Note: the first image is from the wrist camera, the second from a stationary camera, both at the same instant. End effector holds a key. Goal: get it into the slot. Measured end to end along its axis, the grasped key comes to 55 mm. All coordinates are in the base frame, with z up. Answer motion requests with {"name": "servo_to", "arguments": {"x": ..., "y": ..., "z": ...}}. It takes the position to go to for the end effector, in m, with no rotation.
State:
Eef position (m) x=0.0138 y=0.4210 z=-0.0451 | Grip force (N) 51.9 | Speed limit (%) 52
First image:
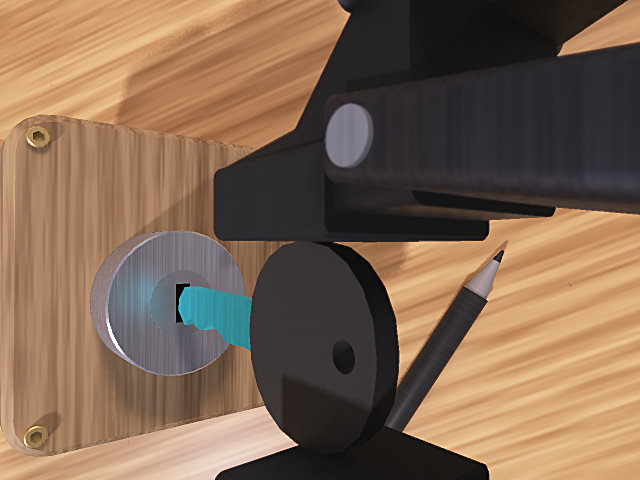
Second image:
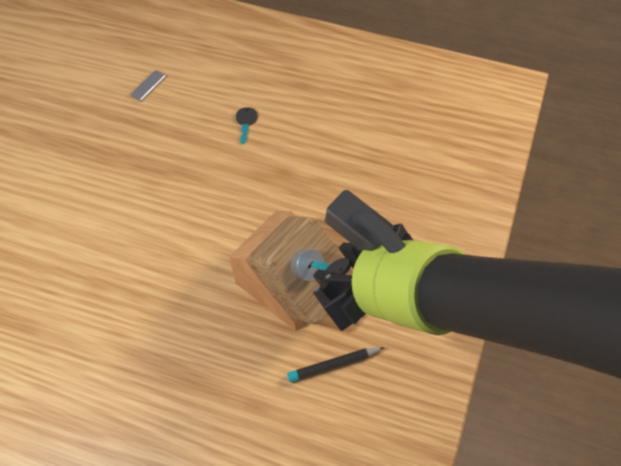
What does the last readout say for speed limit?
52%
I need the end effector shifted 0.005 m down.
{"name": "servo_to", "arguments": {"x": 0.0138, "y": 0.4210, "z": -0.0501}}
